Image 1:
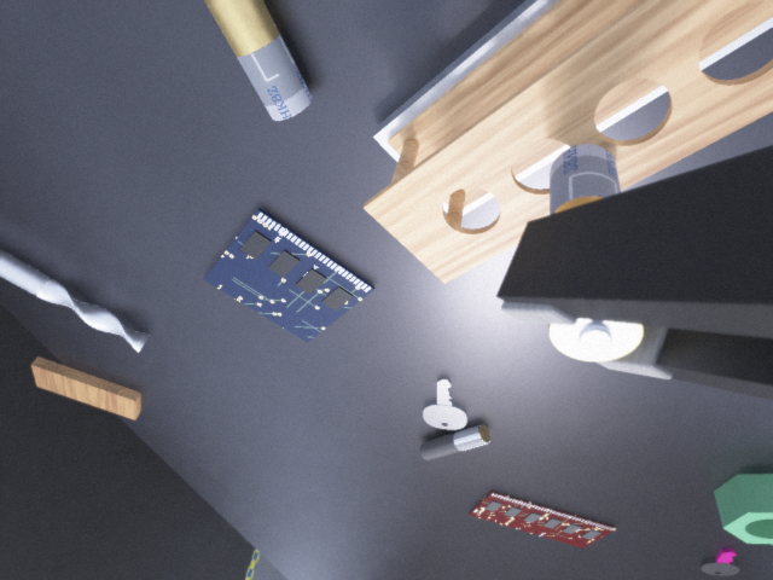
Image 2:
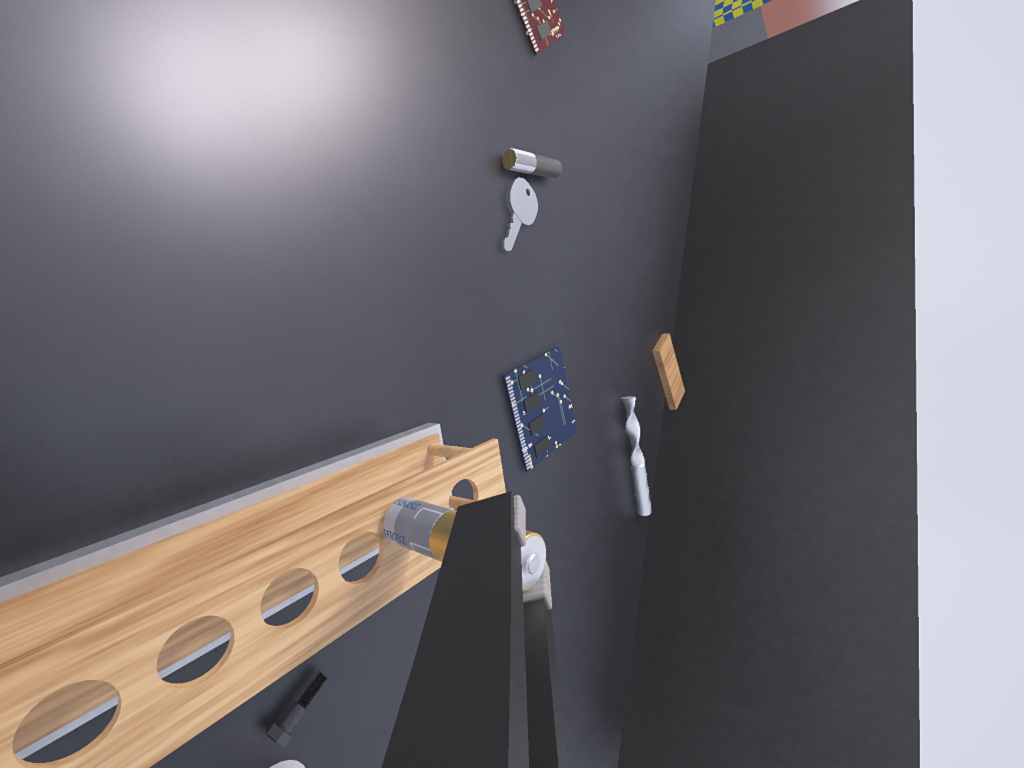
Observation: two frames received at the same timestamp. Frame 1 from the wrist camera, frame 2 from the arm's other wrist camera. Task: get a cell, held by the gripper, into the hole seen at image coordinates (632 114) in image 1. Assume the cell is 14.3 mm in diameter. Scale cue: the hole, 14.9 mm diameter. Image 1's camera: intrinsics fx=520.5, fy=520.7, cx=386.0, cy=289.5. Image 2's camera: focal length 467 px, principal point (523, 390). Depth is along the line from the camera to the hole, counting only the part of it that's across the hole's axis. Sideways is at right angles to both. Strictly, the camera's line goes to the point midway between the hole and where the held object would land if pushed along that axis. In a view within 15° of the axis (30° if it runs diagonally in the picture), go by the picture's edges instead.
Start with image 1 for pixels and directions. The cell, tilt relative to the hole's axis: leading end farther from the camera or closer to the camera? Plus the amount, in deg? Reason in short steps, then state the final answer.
If it were straight, the cell would be seen about 33° from end-on
It's seen about 31° from end-on
Its back end leans 33 - 31 = 2° closer to the camera, so its leading end points farther from the camera
Answer: 2° farther
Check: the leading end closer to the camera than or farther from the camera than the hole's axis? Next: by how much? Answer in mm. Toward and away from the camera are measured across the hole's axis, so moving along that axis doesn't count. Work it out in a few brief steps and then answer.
Image 1: leading end at (582, 171), hole at (632, 114)
Image 2: leading end at (402, 520), hole at (362, 557)
Let g be the gap along the axis, d the offset away from image 1's camera, and s the offset to the right in image 1
s ≈ -11.9 mm
In image 1 it looks 8.2 mm out along the axis: 0.48 g + 0.87 d + 0.09 s = 8.2
In image 2 it looks 6.0 mm out along the axis: 0.6 g - 0.35 d - 0.72 s = 6.0
Solving: g = 1.5 mm, d = 9.8 mm
Answer: 9.8 mm farther
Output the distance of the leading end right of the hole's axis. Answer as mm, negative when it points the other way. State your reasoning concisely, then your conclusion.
Leading end at (582, 171), hole at (632, 114)
Gap along the axis ≈ 1.5 mm
Pushed straight in, it lands at (582, 168)
Its miss has a component of 60.2 px left
Scale that way ≈ 5.05 px/mm
Offset = 60.2 / 5.05 = 11.9 mm
Answer: -11.9
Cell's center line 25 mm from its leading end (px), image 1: (587, 239)
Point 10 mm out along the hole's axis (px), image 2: (382, 565)
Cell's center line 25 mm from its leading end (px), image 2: (458, 538)
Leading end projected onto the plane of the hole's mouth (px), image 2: (399, 519)
